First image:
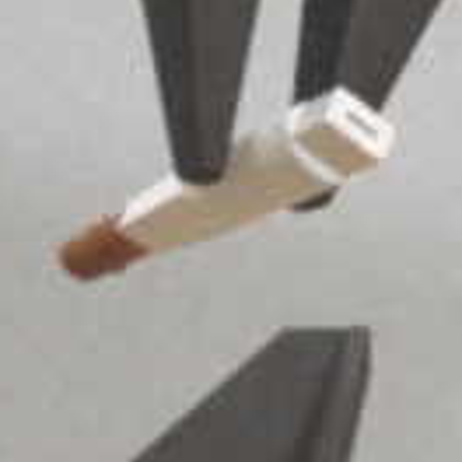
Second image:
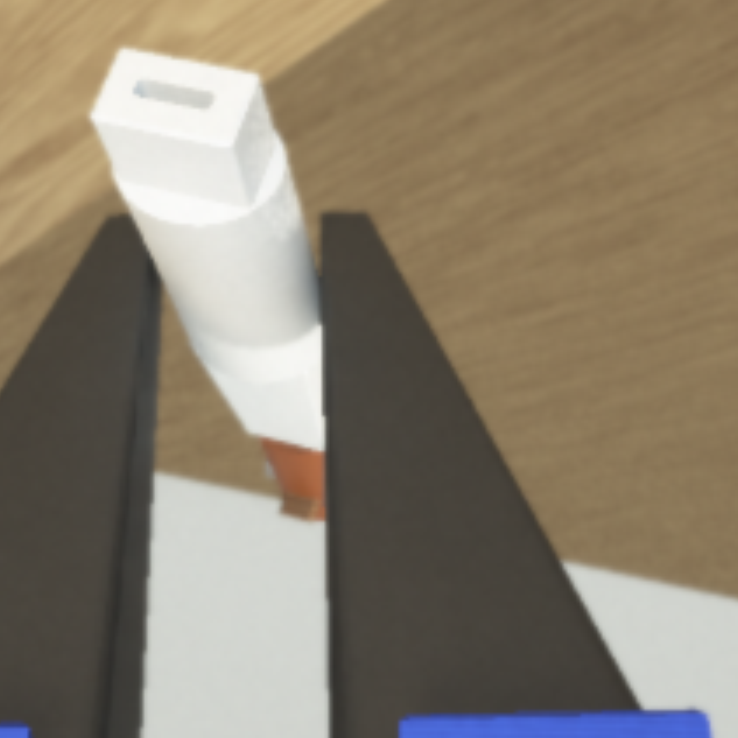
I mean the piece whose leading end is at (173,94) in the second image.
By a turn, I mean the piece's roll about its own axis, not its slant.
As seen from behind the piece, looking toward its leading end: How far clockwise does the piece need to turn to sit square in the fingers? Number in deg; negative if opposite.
19
